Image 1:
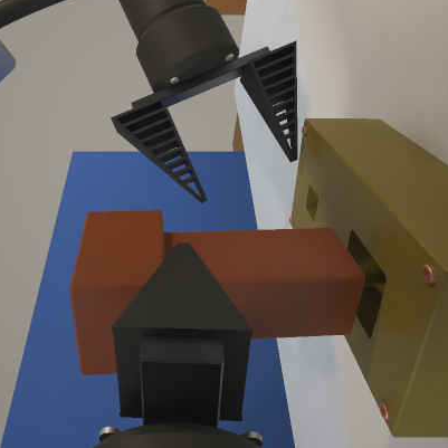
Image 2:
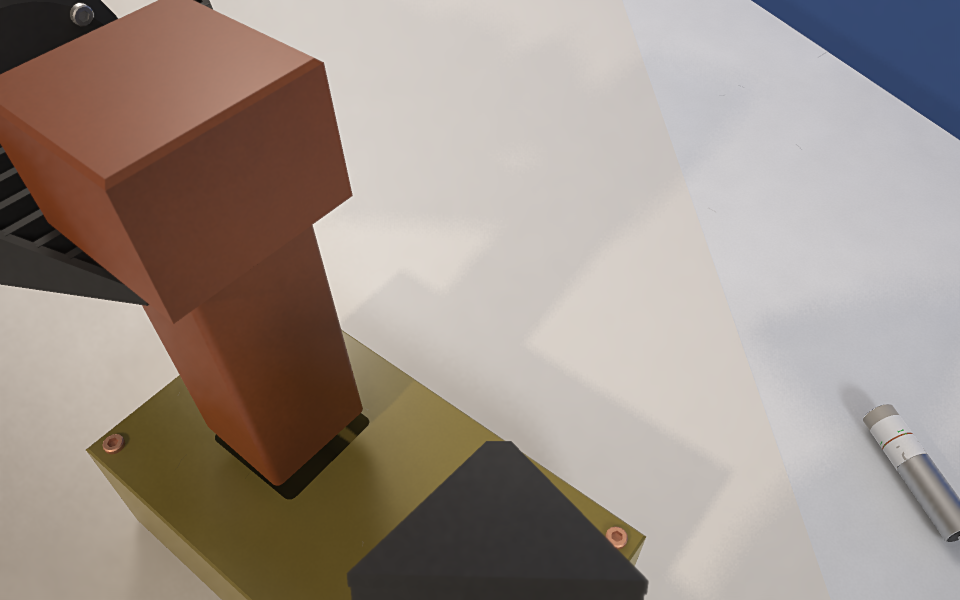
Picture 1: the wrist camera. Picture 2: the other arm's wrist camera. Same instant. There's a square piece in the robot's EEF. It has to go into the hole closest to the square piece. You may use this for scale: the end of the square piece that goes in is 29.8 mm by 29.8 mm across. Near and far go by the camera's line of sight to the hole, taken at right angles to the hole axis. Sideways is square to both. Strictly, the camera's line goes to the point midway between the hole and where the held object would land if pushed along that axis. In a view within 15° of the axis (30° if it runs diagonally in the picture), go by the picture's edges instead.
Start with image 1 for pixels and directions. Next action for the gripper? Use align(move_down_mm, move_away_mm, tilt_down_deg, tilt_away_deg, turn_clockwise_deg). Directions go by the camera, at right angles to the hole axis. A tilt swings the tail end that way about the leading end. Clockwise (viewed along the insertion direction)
align(1.0, 0.4, -2, 3, -2)
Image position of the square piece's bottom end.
[339, 278]
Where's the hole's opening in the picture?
[360, 281]
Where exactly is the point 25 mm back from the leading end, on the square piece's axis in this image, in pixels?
[278, 281]
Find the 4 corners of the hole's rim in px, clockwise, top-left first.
[351, 227], [387, 277], [370, 341], [339, 284]
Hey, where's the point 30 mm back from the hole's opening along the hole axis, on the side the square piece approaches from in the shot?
[285, 281]
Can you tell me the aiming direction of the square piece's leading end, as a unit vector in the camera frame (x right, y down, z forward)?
[1.00, -0.01, 0.06]
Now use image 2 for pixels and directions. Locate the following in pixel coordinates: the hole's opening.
[292, 429]
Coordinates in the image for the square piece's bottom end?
[285, 415]
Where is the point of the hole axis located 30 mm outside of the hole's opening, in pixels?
[271, 364]
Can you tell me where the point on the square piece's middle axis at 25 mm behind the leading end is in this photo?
[261, 356]
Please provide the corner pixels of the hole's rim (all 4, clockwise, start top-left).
[211, 437], [295, 364], [372, 421], [290, 502]
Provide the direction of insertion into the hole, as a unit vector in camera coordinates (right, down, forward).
[-0.01, 0.65, 0.76]
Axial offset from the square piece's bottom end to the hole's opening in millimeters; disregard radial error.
8.4 mm
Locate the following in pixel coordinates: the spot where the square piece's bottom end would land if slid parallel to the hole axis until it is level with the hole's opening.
[290, 432]
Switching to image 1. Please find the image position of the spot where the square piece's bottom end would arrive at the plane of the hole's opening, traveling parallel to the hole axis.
[360, 278]
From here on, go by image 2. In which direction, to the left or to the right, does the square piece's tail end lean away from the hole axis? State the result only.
left
